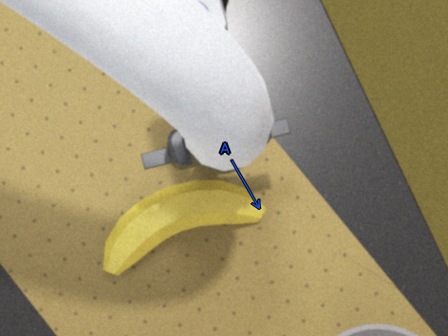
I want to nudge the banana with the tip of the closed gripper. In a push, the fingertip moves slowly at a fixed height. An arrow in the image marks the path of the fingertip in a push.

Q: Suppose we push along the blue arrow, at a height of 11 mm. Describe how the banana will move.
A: It slides, and turns clockwise by about 15° (seen from above).
